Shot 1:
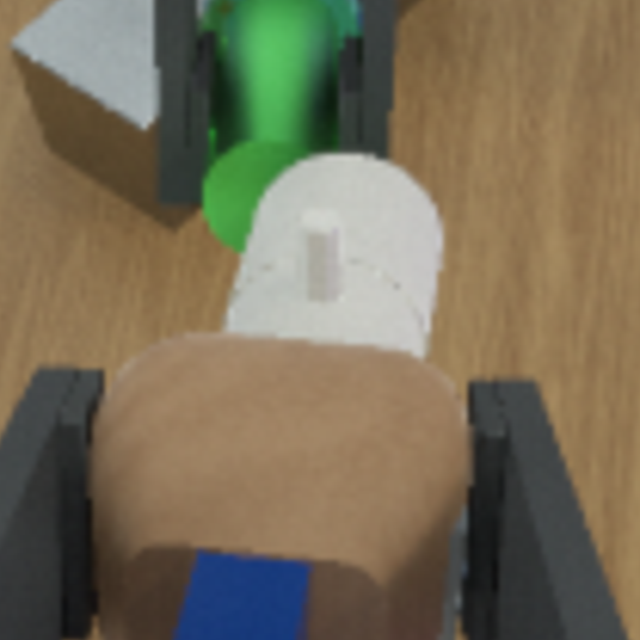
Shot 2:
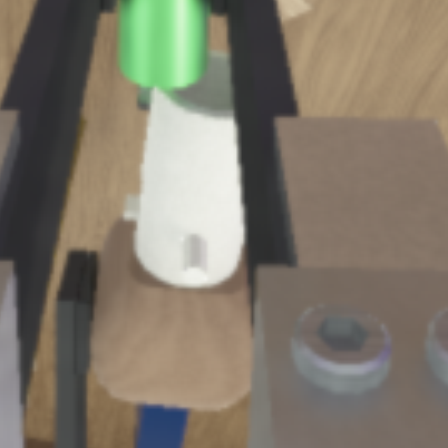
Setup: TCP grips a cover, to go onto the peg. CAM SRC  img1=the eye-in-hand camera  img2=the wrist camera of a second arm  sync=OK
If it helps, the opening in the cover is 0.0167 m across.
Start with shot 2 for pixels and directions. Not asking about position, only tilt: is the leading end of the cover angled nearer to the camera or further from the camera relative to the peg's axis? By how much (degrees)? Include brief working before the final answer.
Leading end at (214, 82)
50 mm back along its center line: (179, 290)
If it were straight, that would be at (207, 292)
The difference has a component of 0.1 px further from the camera
At about 3.83 px/mm, that's 0.1 / 3.83 = 0.0 mm
Its tail end leans asin(0.0 / 50) = 0° that way
Final answer: 0 degrees

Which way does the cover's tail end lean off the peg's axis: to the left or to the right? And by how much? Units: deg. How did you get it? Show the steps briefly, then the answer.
Leading end at (214, 82)
50 mm back along its center line: (179, 290)
If it were straight, that would be at (207, 292)
The difference has a component of 28.0 px to the left
At about 5.04 px/mm, that's 28.0 / 5.04 = 5.6 mm
Its tail end leans asin(5.6 / 50) = 6° that way, so its leading end points to the right
Final answer: Left, 6 degrees

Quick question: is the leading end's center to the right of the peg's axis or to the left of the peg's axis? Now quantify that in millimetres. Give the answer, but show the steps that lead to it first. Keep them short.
Leading end at (214, 82), peg at (163, 62)
Gap along the axis ≈ 4.9 mm
Pushed straight on, it lands at (215, 58)
Its miss has a component of 51.9 px to the right
Scale that way ≈ 5.73 px/mm
Offset = 51.9 / 5.73 = 9.1 mm
Final answer: Right, 9.1 mm

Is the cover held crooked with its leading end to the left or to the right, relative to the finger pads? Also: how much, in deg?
Right, 6 degrees
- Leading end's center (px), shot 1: (348, 236)
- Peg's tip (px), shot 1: (269, 201)
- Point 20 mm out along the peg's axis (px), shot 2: (162, 154)
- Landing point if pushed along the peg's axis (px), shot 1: (348, 215)

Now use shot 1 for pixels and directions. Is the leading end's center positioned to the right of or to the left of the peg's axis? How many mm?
Right, 9.1 mm

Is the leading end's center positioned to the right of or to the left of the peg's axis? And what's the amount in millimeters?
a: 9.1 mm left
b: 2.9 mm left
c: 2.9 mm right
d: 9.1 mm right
d
